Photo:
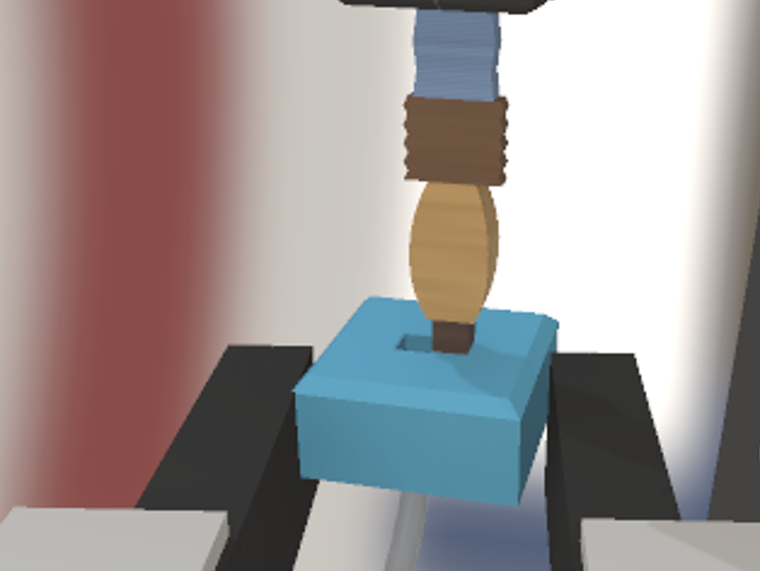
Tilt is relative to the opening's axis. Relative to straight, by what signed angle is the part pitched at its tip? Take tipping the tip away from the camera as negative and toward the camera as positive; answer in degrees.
+3°
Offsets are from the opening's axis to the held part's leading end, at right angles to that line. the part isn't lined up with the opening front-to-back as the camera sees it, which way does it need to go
back, away from the camera
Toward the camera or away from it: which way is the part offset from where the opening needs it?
Toward
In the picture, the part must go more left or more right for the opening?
More left
